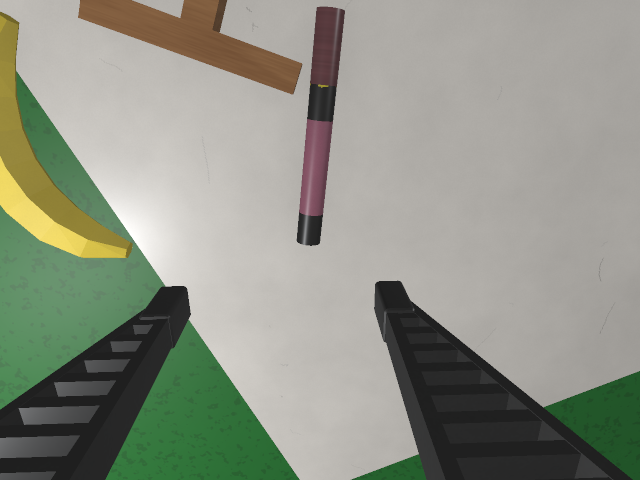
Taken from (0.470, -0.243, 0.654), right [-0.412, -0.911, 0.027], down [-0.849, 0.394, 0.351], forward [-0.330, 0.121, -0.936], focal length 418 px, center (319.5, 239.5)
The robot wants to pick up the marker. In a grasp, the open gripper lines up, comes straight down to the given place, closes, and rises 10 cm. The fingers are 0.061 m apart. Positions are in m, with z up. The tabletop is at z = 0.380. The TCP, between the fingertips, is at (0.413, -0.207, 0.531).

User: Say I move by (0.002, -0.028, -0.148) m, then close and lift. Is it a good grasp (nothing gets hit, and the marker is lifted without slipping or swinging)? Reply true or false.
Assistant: true
